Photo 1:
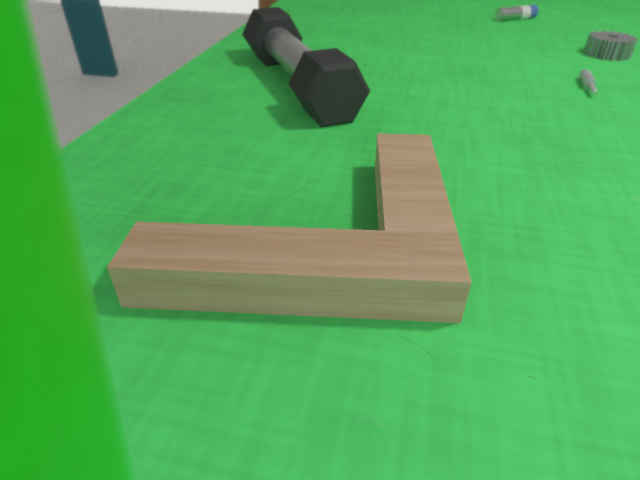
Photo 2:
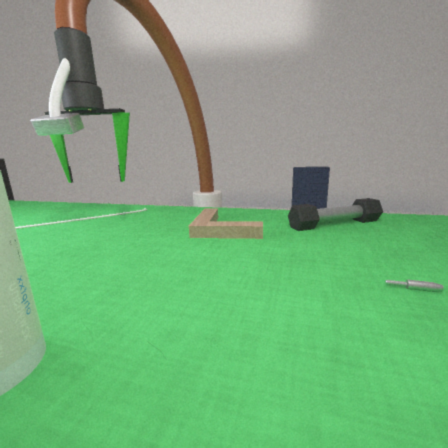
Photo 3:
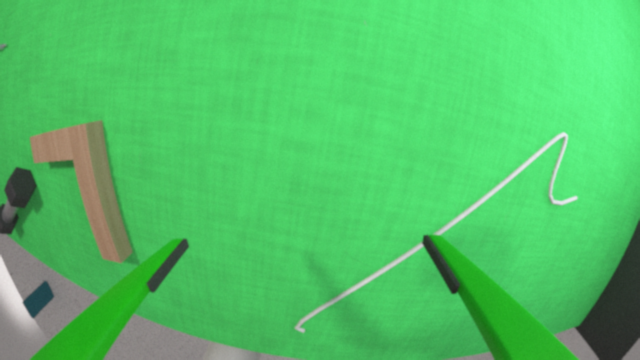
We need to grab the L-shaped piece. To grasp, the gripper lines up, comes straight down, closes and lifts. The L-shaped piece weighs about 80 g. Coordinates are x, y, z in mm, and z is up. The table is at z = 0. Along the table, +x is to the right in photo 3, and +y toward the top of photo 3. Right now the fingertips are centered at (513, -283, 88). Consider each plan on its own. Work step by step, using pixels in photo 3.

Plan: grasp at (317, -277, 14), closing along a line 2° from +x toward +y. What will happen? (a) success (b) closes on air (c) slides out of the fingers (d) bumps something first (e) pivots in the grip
Open fingertips: (65, 175) and (122, 170)
Their height above the table: 14 mm
Way in: clear.
The fingers overlap it by 7 mm from their tips.
Width at the pads: 28 mm
Once gripped, the pads press on it head-on.
Weight: about 80 g
Center of mass: (78, 173), 24 mm horizontally from the middle of where it's gripped
The pads can hold that.
Answer: a

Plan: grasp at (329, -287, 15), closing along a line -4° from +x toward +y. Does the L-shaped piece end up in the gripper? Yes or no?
Open fingertips: (71, 180) and (135, 188)
Their height above the table: 15 mm
Way in: clear.
The fingers overlap it by 6 mm from their tips.
Width at the pads: 29 mm
Once gripped, the pads press on it about 5° from head-on.
Weight: about 80 g
Center of mass: (78, 173), 26 mm horizontally from the middle of where it's gripped
The pads can hold that.
Answer: Yes

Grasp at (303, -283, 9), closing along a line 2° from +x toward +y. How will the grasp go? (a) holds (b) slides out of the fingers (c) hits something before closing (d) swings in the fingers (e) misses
Open fingertips: (63, 179) and (116, 175)
Their height above the table: 9 mm
Way in: clear.
The fingers overlap it by 11 mm from their tips.
Width at the pads: 28 mm
Once gripped, the pads press on it head-on.
Weight: about 80 g
Center of mass: (78, 173), 23 mm horizontally from the middle of where it's gripped
The pads can hold that.
Answer: a

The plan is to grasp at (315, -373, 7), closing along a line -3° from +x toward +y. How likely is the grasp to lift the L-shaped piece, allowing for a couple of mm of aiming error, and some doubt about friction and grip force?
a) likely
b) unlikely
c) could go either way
Open fingertips: (93, 252) and (154, 269)
Their height above the table: 7 mm
Way in: clear.
Between the pads: nothing. They close 6 mm to the side of it.
Answer: b

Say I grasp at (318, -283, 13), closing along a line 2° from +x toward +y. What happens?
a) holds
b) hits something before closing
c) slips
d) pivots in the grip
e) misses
Open fingertips: (68, 180) and (125, 177)
Their height above the table: 13 mm
Way in: clear.
The fingers overlap it by 8 mm from their tips.
Width at the pads: 28 mm
Once gripped, the pads press on it head-on.
Weight: about 80 g
Center of mass: (78, 173), 24 mm horizontally from the middle of where it's gripped
The pads can hold that.
Answer: a

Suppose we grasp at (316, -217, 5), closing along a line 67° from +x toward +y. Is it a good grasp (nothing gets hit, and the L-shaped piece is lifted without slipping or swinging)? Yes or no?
Open fingertips: (82, 153) and (97, 52)
Their height above the table: 5 mm
Way in: a finger hits the L-shaped piece at (69, 158).
Answer: No
